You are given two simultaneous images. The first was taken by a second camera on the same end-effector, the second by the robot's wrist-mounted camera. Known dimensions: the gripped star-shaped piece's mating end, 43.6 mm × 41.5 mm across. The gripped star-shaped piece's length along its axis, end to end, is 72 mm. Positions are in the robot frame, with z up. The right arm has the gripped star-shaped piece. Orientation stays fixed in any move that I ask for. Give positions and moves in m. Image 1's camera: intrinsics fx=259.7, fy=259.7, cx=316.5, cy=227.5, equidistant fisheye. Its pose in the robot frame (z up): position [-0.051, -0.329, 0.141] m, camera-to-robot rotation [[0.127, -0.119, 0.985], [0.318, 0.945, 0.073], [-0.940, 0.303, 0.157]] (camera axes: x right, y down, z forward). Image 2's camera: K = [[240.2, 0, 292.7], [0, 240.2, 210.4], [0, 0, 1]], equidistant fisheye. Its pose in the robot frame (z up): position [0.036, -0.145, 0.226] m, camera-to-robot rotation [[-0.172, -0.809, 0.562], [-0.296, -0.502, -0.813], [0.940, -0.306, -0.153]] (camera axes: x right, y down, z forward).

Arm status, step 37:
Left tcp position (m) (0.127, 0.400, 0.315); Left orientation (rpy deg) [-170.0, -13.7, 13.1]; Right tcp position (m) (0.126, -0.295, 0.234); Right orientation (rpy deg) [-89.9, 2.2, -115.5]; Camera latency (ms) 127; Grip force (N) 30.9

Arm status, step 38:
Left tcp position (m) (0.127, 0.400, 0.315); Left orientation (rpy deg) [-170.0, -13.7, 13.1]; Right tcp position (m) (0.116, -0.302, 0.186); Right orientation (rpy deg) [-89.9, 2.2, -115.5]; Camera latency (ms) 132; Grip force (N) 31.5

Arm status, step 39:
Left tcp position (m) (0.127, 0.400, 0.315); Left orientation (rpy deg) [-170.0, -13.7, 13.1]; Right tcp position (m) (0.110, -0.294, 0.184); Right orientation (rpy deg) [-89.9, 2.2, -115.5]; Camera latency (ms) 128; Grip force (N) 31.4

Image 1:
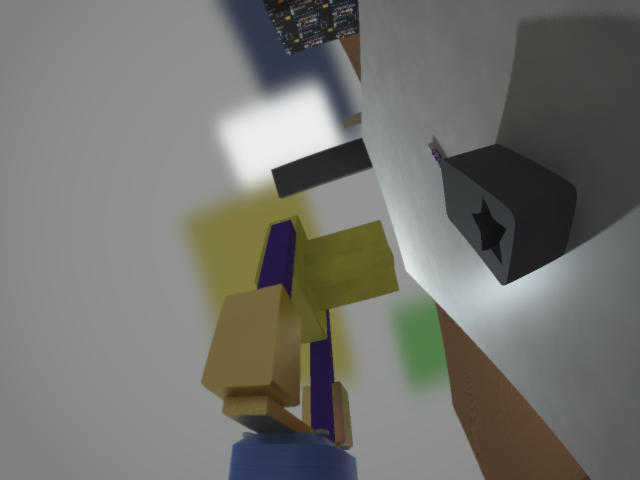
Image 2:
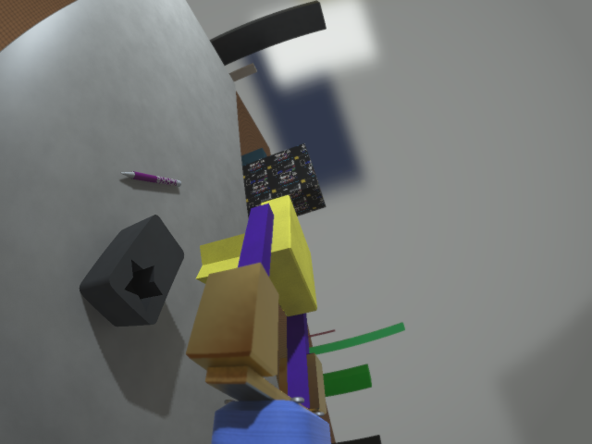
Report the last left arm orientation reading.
[-170.0, -13.7, 13.1]
